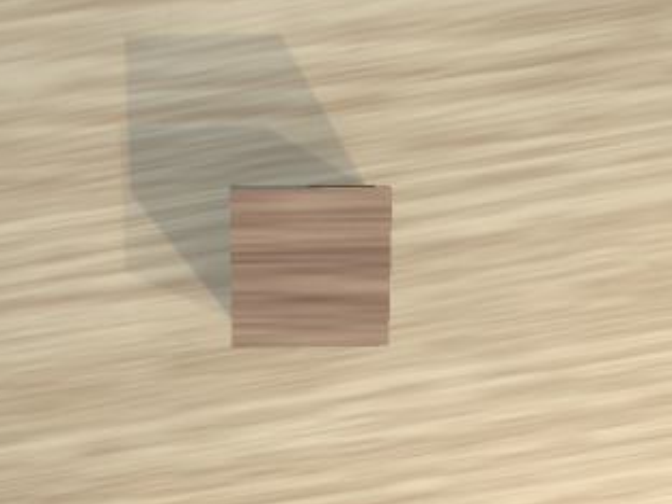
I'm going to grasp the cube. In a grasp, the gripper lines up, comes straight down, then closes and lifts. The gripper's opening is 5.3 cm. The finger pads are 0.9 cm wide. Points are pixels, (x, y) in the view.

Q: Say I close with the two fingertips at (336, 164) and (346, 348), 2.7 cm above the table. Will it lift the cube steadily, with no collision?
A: Yes
